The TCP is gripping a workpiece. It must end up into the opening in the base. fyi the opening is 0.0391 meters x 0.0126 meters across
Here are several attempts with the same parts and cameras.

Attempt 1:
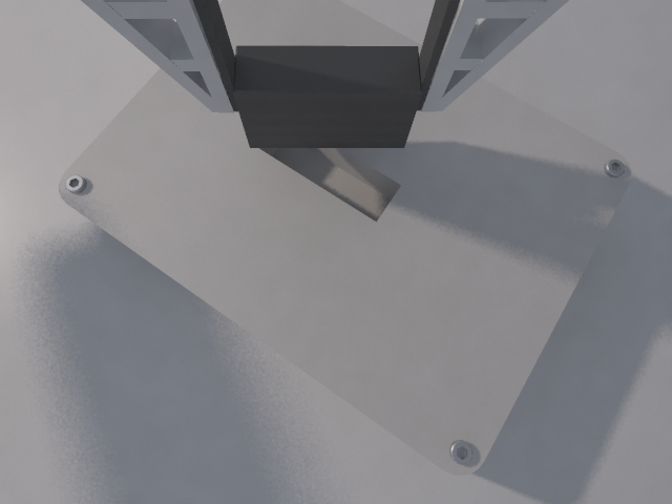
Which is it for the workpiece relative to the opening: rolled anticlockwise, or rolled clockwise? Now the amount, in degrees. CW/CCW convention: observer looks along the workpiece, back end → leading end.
Anticlockwise, 35°
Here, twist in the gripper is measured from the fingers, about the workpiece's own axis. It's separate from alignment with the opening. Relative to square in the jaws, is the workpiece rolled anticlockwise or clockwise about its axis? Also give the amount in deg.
0°
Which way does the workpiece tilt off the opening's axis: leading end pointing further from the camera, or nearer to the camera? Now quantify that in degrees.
Nearer, 2°
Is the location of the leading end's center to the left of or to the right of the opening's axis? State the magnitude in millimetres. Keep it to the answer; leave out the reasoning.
0.0 mm
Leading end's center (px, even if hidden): (327, 128)
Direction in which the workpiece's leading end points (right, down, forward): [-0.02, 0.32, 0.95]

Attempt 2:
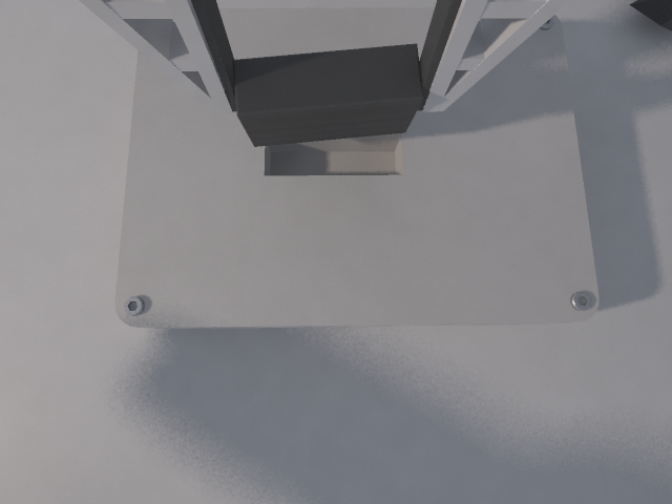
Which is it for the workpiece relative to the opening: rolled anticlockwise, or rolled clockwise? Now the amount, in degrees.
Anticlockwise, 5°
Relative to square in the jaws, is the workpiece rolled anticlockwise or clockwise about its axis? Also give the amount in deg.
Anticlockwise, 5°
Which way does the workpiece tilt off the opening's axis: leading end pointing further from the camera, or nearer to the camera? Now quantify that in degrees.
Further, 7°
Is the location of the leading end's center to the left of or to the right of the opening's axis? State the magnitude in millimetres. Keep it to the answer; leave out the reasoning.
Left, 1.6 mm
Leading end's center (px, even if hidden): (327, 117)
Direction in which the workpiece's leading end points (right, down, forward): [-0.02, 0.08, 1.00]

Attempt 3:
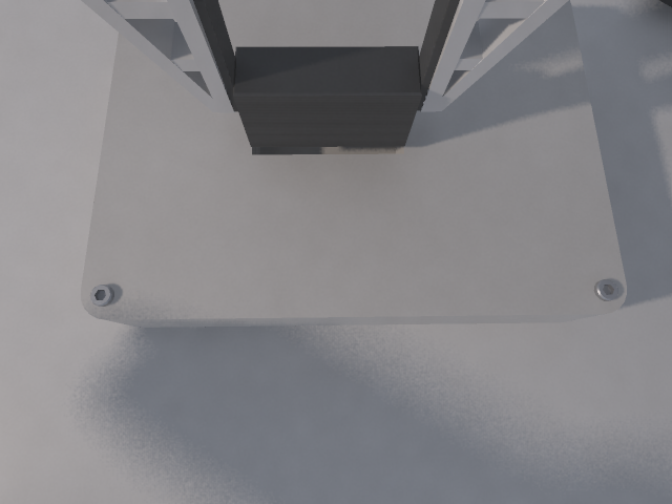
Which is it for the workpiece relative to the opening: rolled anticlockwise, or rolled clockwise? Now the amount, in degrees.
0°
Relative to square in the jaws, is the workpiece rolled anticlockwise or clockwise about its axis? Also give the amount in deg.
0°
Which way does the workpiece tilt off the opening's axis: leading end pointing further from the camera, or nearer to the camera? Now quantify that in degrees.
0°
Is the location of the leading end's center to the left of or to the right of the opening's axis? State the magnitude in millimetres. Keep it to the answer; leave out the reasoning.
0.0 mm
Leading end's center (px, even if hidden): (327, 126)
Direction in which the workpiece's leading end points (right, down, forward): [-0.01, 0.27, 0.96]

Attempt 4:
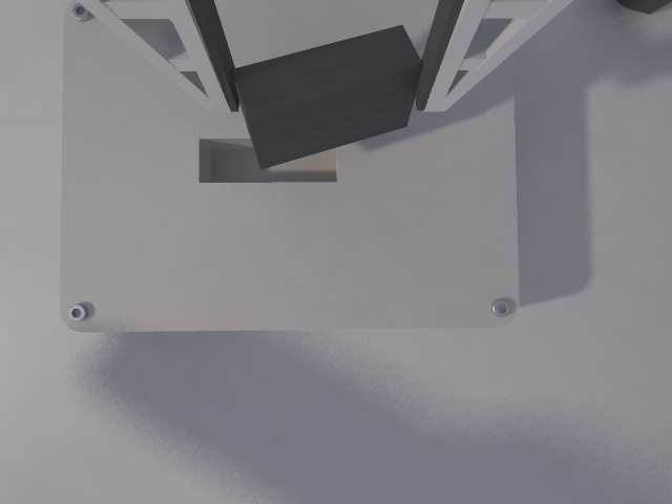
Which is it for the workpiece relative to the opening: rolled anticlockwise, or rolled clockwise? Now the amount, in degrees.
Anticlockwise, 18°
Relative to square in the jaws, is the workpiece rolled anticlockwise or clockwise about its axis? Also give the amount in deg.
Anticlockwise, 19°
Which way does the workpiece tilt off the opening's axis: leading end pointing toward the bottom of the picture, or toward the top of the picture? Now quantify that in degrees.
Down, 18°
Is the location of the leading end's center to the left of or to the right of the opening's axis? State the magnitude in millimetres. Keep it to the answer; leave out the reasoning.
Right, 16.8 mm
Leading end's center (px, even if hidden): (327, 129)
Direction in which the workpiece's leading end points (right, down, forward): [-0.02, 0.35, 0.94]

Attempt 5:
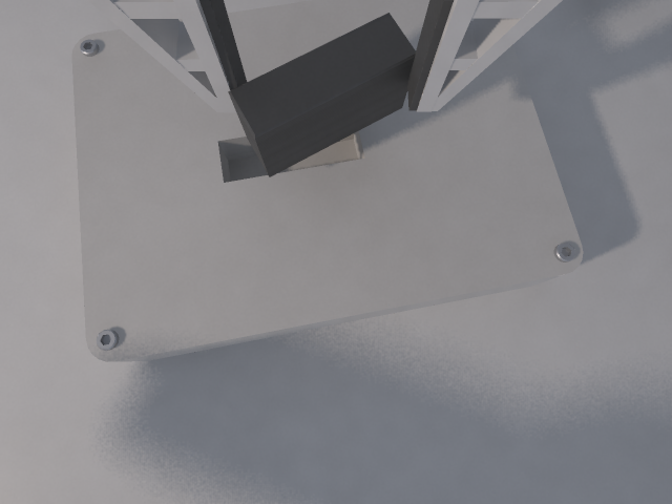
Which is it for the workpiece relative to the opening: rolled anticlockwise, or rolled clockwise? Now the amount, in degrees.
Anticlockwise, 19°
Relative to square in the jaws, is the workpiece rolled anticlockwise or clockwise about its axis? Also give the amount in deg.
Anticlockwise, 29°
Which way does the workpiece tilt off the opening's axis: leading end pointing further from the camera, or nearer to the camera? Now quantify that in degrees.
Further, 2°
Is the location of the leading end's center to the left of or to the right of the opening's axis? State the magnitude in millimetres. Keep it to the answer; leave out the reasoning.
Right, 9.8 mm
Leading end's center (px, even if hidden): (325, 123)
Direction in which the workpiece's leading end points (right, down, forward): [-0.01, 0.22, 0.98]

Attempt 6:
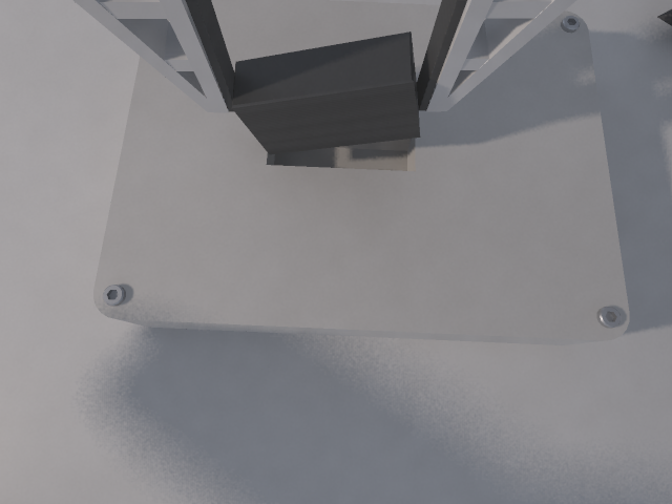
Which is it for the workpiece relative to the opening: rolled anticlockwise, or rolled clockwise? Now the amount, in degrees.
Anticlockwise, 2°
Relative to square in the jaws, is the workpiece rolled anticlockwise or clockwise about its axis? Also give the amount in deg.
Clockwise, 1°
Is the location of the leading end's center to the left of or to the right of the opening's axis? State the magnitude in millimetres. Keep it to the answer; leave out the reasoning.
Left, 0.2 mm
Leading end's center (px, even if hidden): (342, 126)
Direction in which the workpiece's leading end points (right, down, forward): [0.24, 0.28, 0.93]
